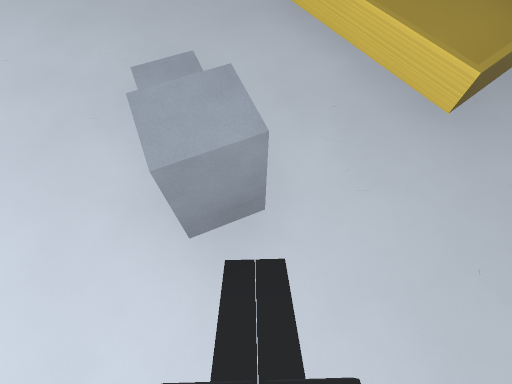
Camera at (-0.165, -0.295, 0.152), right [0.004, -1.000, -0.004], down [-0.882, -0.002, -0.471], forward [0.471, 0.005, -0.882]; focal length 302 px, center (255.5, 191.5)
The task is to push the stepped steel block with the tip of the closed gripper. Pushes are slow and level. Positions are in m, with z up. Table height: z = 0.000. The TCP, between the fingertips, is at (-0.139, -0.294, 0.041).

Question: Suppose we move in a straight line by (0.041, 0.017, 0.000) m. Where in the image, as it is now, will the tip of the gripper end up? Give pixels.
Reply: (216, 174)

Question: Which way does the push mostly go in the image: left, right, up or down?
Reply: up

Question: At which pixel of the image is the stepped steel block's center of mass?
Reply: (197, 141)

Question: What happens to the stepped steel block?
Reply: It slides along with almost no turn.

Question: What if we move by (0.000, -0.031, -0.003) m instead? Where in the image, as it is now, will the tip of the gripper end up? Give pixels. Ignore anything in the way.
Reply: (338, 274)

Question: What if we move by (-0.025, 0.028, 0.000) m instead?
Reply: (168, 349)
